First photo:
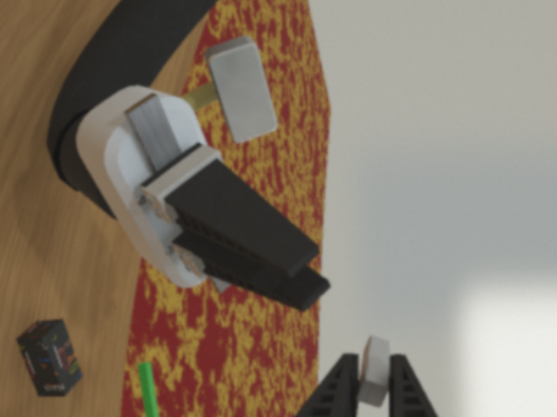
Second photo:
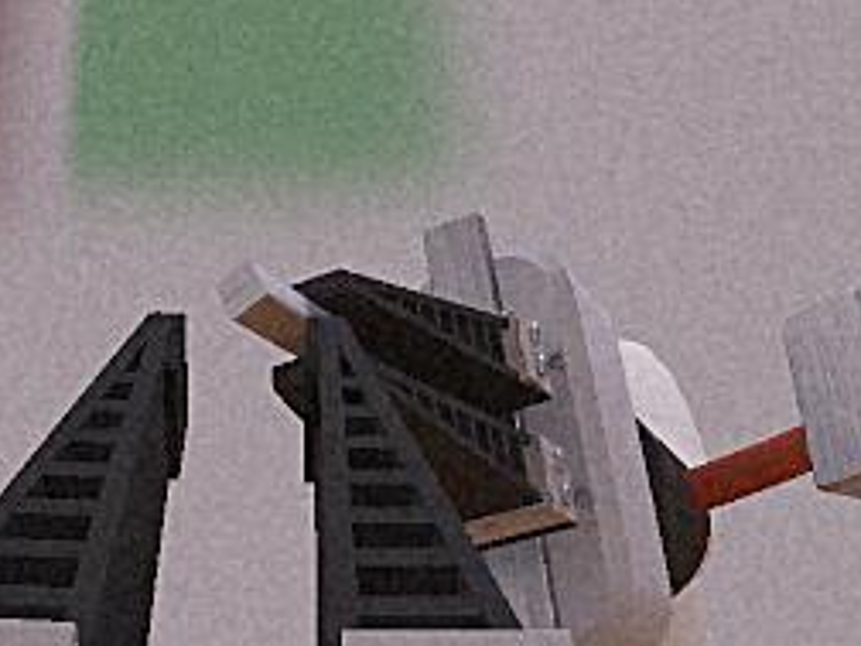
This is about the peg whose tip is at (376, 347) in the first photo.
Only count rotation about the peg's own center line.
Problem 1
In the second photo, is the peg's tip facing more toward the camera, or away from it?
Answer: toward
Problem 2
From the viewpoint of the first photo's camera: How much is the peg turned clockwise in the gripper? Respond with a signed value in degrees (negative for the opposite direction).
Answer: 20
